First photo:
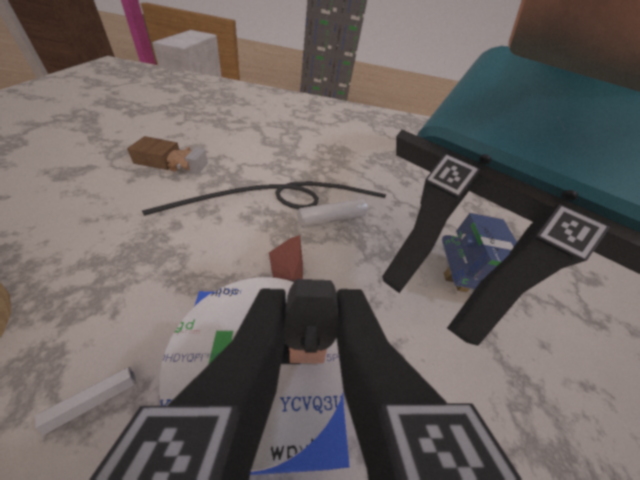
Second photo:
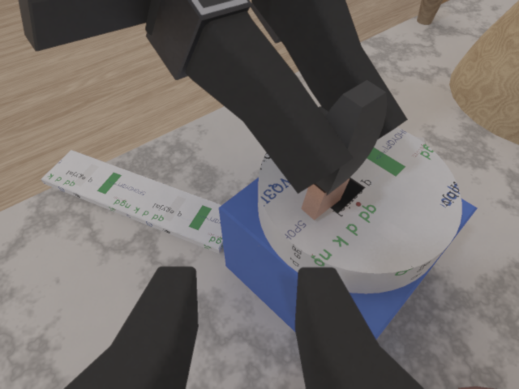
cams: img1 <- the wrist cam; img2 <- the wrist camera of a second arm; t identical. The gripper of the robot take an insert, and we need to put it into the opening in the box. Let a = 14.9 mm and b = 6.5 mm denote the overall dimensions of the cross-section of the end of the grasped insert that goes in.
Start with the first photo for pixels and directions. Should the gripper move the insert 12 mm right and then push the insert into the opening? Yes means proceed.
No. That move goes the wrong way. Swing the insert's rear end 4° right and 3° to the near side, pivoting on its tip. Turn it 2° counterclockwise, as seen from its rear end. Move the insert 12 mm left. Then guide it straight in.

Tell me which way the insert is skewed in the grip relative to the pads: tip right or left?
Left

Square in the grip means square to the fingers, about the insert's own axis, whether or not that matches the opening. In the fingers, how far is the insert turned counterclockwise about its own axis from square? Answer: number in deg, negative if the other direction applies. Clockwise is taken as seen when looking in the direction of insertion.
0
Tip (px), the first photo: [307, 355]
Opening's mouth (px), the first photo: [280, 353]
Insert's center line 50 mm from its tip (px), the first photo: [314, 289]
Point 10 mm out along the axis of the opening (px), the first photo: [281, 344]
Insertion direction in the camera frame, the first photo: [-0.14, 0.68, 0.72]
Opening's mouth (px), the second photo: [342, 193]
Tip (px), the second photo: [320, 205]
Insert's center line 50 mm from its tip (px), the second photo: [363, 96]
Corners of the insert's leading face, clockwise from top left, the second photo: [301, 209], [326, 190], [338, 200], [314, 220]
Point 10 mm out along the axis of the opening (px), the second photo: [347, 176]
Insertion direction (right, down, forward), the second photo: [-0.02, 0.61, 0.79]
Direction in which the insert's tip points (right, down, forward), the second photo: [-0.10, 0.61, 0.79]
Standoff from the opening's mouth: 2 mm
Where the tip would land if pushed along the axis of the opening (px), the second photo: [319, 208]
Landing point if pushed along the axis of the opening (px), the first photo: [306, 357]

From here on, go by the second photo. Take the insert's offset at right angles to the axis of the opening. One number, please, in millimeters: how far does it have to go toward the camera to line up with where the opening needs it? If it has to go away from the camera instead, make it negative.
-10 mm

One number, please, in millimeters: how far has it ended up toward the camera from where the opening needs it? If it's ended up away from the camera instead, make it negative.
+10 mm
